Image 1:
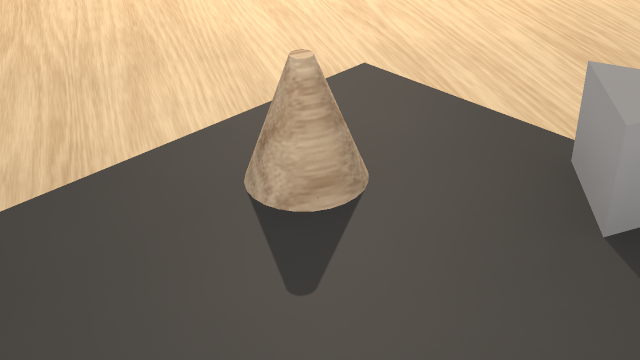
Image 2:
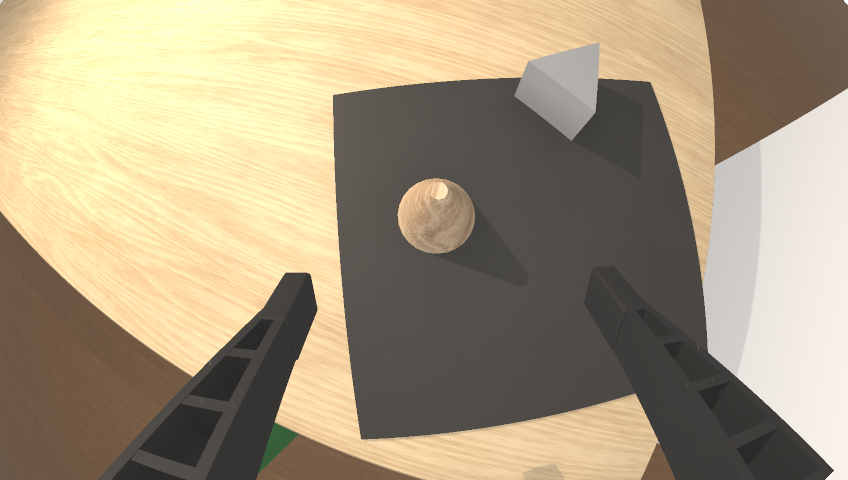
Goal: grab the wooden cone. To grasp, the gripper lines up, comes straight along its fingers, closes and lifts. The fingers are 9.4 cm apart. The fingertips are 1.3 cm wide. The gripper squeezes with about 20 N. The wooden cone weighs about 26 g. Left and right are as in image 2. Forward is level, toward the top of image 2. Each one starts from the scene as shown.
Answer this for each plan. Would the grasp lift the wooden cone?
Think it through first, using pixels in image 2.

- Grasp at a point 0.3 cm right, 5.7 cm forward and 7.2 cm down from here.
Open fingertips: (363, 192) and (531, 190)
Their height above the table: 3.9 cm
Way in: clear.
The fingers overlap it by 1.7 cm from their tips.
Width at the pads: 2.2 cm
Once gripped, the pads press on it about 20° from head-on.
Weight: about 26 g
Center of mass: (437, 208)
The pads can hold that.
Answer: Yes

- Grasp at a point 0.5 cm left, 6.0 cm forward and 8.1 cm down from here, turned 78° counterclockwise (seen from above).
Open fingertips: (418, 270) and (449, 119)
Their height above the table: 2.9 cm
Way in: clear.
The fingers overlap it by 2.3 cm from their tips.
Width at the pads: 2.9 cm
Once gripped, the pads press on it about 20° from head-on.
Weight: about 26 g
Center of mass: (437, 208)
The pads can hold that.
Answer: Yes

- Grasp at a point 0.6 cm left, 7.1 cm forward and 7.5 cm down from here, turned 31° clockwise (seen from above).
Open fingertips: (363, 132) and (504, 208)
Their height above the table: 3.6 cm
Way in: clear.
The fingers overlap it by 2.5 cm from their tips.
They meet a corner or a slope.
That's too steep for friction to hold.
Answer: No

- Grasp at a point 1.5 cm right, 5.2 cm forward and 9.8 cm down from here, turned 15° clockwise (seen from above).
Open fingertips: (393, 192) and (538, 230)
Their height above the table: 1.2 cm
Way in: clear.
The fingers overlap it by 3.2 cm from their tips.
Width at the pads: 4.3 cm
Once gripped, the pads press on it about 20° from head-on.
Weight: about 26 g
Center of mass: (437, 208)
The pads can hold that.
Answer: Yes

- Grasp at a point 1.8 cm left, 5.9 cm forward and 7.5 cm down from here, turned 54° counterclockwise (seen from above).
Open fingertips: (360, 256) and (457, 127)
Their height above the table: 3.5 cm
Way in: clear.
The fingers overlap it by 2.6 cm from their tips.
They meet a corner or a slope.
That's too steep for friction to hold.
Answer: No

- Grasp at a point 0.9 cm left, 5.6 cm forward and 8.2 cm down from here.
Open fingertips: (347, 199) and (507, 196)
Their height above the table: 2.8 cm
Way in: clear.
The fingers overlap it by 2.5 cm from their tips.
Width at the pads: 3.0 cm
Once gripped, the pads press on it about 20° from head-on.
Weight: about 26 g
Center of mass: (437, 208)
The pads can hold that.
Answer: Yes
